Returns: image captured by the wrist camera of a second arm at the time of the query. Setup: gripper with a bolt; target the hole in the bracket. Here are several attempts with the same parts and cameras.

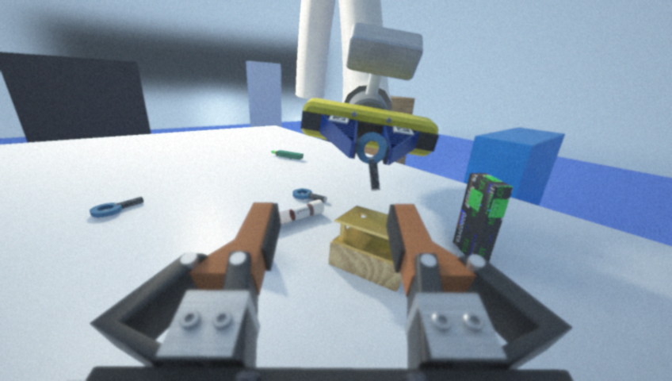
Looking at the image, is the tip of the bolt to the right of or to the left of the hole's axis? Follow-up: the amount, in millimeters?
Right, 8 mm

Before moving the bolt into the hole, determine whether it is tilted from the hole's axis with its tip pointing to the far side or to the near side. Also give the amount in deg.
Near side, 23°

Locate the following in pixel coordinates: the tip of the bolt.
[375, 190]

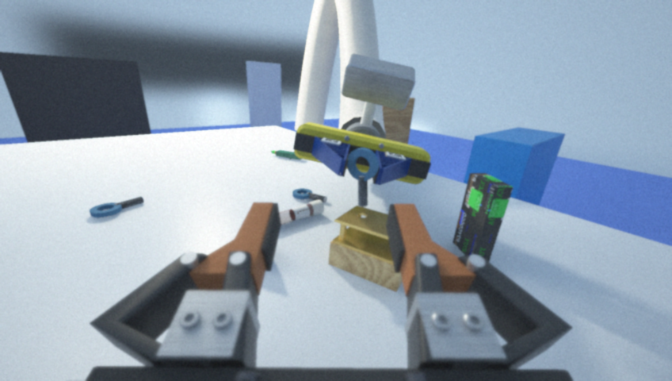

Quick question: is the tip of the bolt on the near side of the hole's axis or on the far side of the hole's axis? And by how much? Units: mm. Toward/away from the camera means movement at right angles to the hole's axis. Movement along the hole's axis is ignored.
Far side, 1 mm

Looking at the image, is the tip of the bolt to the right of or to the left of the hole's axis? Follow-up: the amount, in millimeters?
0 mm

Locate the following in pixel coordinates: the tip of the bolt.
[362, 205]

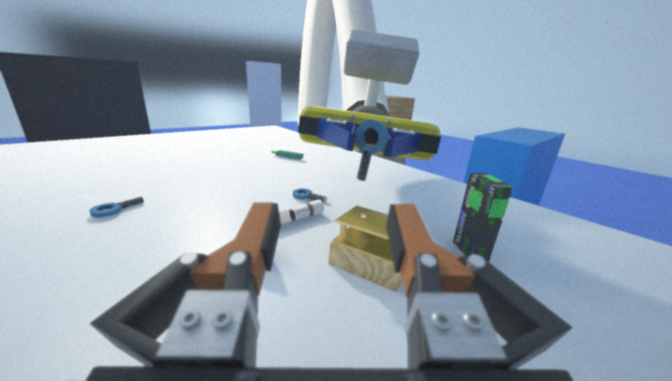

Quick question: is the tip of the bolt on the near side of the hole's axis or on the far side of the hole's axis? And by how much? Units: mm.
0 mm

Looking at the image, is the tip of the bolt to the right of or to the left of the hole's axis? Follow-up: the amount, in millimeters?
Left, 4 mm

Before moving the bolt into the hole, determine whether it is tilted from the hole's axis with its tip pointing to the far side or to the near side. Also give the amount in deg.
0°

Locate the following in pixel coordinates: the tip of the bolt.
[360, 179]

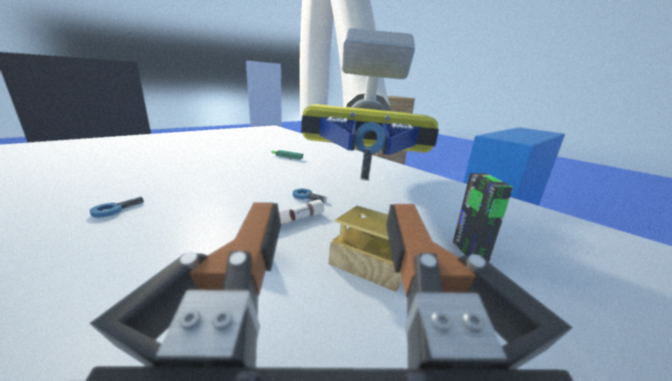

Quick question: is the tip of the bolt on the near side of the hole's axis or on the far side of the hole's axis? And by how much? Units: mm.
Far side, 3 mm

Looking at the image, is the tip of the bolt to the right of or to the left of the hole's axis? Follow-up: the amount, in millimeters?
Left, 1 mm

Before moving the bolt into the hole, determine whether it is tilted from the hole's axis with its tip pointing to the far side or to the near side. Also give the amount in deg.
Near side, 20°

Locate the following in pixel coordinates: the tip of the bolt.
[364, 180]

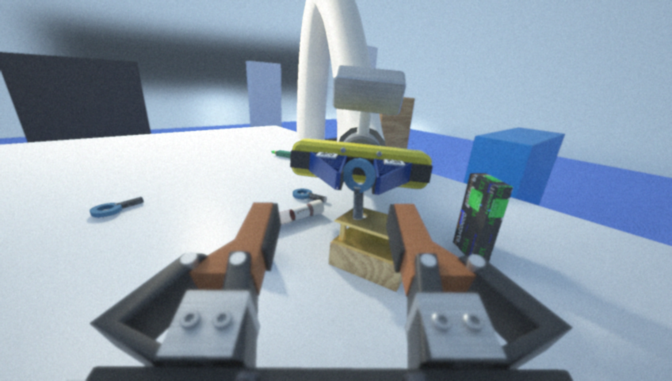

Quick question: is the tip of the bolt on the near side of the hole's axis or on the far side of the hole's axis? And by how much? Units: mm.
Near side, 11 mm

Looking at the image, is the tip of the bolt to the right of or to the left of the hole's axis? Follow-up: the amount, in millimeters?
Left, 2 mm

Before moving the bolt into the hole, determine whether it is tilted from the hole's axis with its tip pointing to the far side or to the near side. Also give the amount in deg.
Near side, 3°

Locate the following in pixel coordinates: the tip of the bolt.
[358, 218]

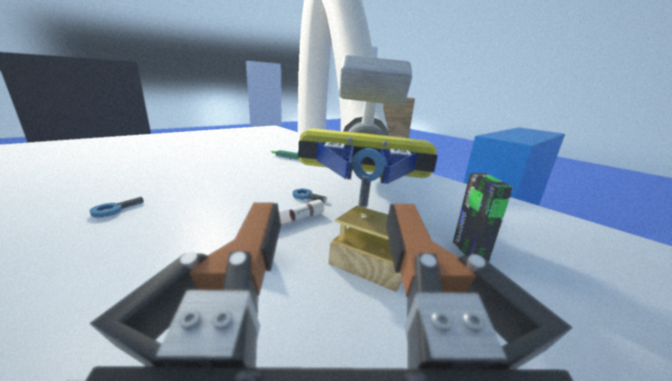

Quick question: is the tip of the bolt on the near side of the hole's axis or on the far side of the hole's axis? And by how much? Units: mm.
0 mm

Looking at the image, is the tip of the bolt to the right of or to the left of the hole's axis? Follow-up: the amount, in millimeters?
0 mm

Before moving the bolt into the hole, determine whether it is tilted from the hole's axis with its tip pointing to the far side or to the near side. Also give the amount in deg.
0°

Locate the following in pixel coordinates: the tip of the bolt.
[362, 205]

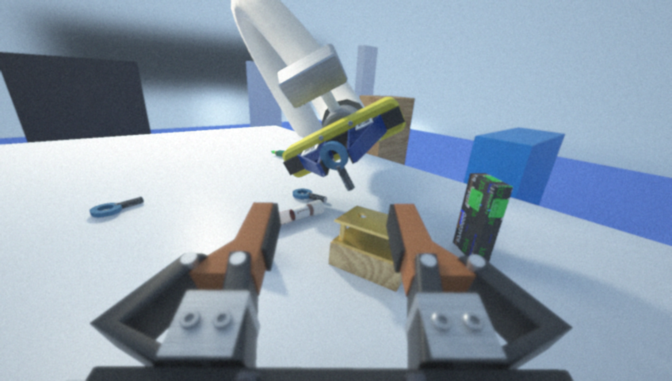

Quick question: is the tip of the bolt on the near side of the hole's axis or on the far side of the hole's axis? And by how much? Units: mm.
Far side, 24 mm

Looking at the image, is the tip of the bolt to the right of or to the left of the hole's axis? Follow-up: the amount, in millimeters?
Left, 11 mm

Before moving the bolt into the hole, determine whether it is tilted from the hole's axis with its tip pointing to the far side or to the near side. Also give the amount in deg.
Far side, 8°

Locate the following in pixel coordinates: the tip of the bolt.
[351, 189]
